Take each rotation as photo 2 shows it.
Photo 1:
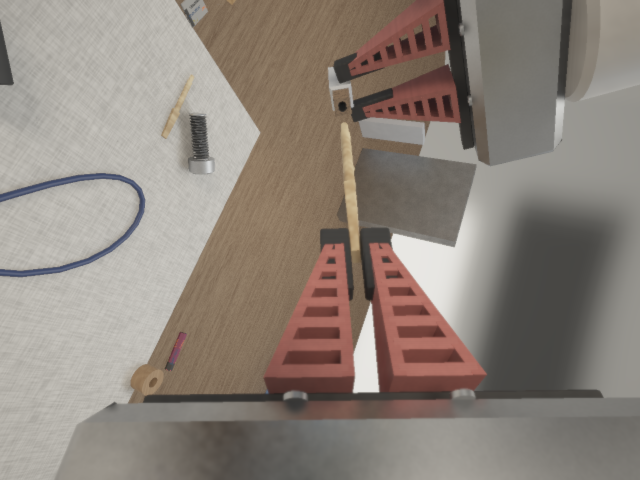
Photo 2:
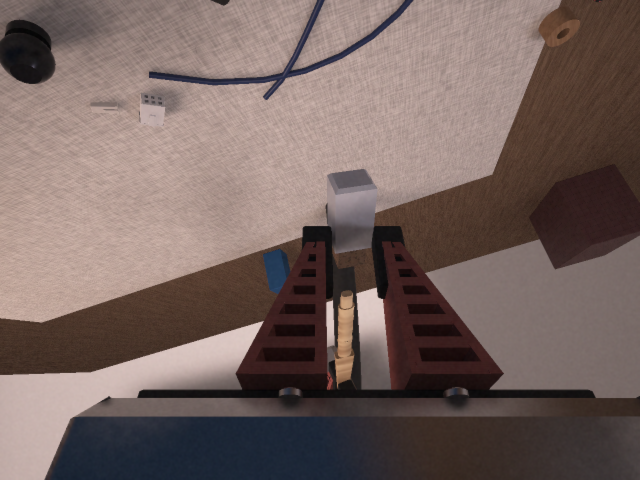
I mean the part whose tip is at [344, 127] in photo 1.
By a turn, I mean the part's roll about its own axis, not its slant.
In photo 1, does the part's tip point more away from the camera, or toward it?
away
